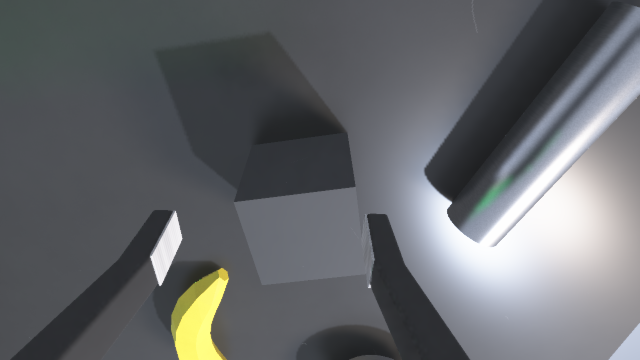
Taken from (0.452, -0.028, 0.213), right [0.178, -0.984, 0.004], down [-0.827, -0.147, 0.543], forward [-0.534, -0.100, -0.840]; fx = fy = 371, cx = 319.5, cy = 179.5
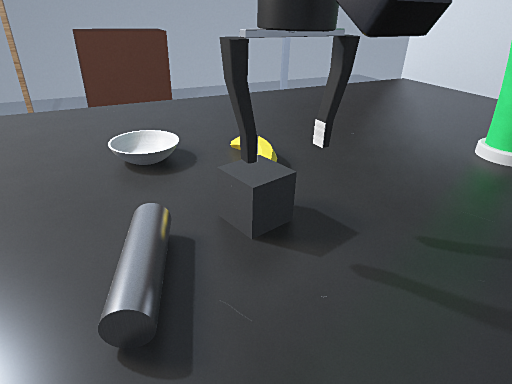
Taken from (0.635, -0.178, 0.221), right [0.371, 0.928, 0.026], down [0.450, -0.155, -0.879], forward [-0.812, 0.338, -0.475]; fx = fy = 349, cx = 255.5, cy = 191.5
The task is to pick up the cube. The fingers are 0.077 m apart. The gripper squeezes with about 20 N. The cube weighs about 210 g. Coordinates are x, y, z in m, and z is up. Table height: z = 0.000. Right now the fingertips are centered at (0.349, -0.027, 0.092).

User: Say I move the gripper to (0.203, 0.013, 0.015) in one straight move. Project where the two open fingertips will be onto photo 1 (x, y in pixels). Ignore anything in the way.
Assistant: (163, 296) and (260, 297)

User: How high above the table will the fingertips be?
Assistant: 0.015 m

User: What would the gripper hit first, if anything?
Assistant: The cube

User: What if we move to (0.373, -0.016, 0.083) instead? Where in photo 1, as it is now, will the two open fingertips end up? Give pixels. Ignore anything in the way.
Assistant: (157, 160) and (348, 164)

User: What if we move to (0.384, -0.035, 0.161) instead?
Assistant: (113, 312) and (469, 316)

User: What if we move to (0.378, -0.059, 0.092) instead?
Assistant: (262, 178) and (460, 182)

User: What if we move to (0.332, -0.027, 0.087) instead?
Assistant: (184, 245) and (352, 248)

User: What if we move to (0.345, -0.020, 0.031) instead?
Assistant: (201, 158) and (338, 161)

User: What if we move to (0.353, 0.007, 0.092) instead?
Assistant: (94, 206) and (285, 209)

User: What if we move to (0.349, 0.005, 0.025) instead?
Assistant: (158, 140) and (296, 143)
